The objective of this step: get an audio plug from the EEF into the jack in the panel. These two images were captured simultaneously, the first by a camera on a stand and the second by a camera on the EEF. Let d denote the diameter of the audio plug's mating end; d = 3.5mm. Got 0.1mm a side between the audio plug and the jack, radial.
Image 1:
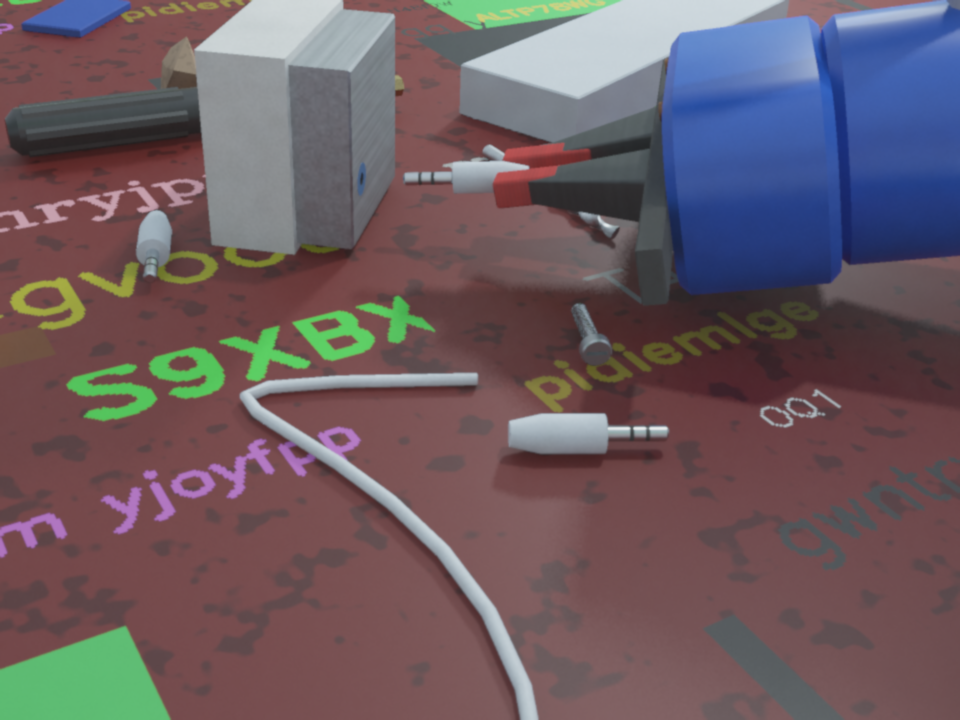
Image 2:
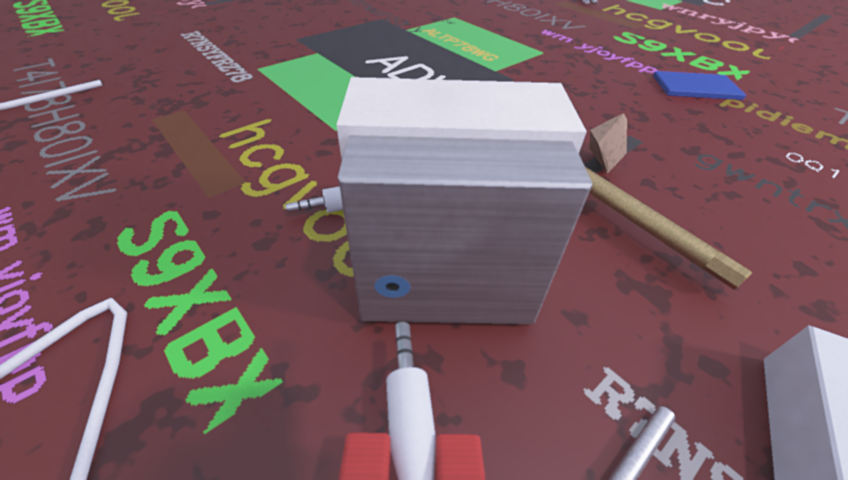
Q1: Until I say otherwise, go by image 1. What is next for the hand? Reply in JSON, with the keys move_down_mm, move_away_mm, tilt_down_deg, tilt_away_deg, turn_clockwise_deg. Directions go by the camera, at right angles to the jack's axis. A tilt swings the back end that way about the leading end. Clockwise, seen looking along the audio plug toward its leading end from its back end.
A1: {"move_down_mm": 1.2, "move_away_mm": -2.7, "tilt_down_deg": 7, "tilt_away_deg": -4, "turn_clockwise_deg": 0}
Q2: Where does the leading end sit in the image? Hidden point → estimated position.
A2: (403, 179)
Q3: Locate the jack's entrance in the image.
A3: (361, 179)
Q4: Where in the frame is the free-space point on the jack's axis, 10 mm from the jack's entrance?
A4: (396, 182)
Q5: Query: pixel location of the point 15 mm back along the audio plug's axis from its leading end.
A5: (457, 178)
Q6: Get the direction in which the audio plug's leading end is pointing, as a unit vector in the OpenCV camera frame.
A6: [-1.00, 0.01, 0.07]
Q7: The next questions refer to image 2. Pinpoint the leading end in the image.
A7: (401, 325)
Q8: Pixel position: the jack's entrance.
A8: (392, 286)
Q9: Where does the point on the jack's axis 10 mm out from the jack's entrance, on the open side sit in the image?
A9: (389, 320)
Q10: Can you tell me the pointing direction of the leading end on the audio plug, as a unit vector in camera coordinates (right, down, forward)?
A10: [-0.12, -0.66, 0.74]
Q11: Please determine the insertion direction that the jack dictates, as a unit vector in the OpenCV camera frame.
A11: [0.01, -0.72, 0.70]
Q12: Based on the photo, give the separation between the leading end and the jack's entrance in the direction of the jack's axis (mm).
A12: 11.3
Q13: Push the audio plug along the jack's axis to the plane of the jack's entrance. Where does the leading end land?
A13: (403, 287)
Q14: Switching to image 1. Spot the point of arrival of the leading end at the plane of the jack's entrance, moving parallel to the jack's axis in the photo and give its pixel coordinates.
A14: (364, 174)
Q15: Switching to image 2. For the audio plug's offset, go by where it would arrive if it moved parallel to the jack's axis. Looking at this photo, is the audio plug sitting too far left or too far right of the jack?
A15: It's sitting too far right.
